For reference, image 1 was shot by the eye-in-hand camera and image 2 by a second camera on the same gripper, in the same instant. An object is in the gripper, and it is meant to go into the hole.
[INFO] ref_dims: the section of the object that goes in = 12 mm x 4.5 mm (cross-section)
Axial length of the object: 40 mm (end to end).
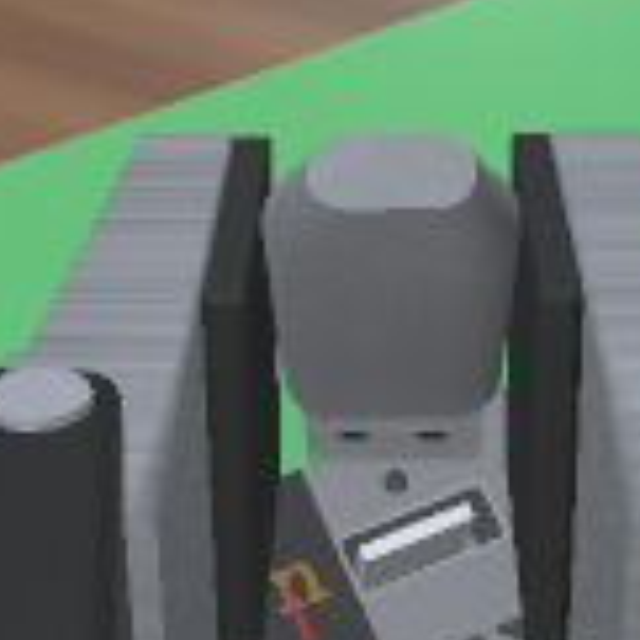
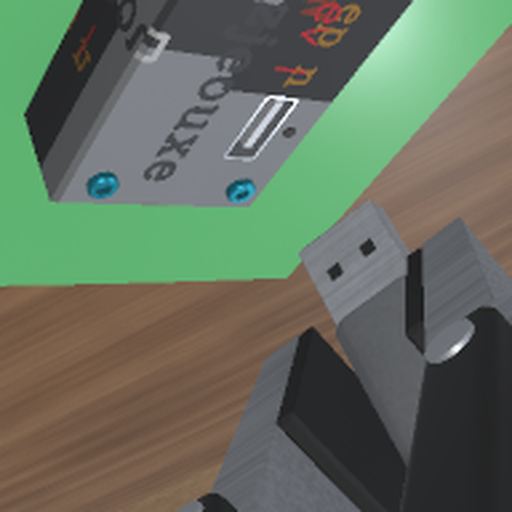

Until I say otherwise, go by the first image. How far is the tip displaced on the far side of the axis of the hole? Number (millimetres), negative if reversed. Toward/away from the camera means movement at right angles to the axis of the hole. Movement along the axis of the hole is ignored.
1.4
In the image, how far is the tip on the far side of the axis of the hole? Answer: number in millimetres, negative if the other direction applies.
1.4
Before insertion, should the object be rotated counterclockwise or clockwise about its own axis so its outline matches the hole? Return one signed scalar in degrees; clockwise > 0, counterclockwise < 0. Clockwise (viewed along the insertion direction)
-24
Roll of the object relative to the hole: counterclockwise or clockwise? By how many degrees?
clockwise, 24°
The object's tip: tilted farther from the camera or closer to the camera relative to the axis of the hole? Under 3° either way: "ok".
ok
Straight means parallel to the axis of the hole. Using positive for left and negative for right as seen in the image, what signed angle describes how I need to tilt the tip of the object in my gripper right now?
2°
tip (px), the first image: [393, 432]
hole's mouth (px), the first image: [421, 538]
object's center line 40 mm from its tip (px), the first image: [391, 174]
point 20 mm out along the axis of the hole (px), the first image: [437, 454]
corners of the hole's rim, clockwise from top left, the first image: [339, 541], [479, 484], [504, 535], [363, 593]
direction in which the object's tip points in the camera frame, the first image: [0.04, 0.57, 0.82]
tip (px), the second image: [340, 229]
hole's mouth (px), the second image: [260, 129]
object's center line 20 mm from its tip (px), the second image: [411, 355]
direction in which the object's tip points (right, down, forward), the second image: [-0.45, -0.74, 0.51]
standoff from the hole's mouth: 19.3 mm
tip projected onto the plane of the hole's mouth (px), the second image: [284, 120]
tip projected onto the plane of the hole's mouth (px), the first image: [383, 516]
